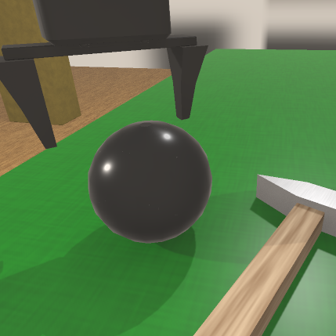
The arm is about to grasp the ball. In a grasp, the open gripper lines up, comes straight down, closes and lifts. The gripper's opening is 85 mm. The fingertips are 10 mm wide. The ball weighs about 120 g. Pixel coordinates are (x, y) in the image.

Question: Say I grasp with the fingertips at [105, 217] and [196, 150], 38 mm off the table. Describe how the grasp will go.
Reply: It's held firmly, and lifts cleanly.
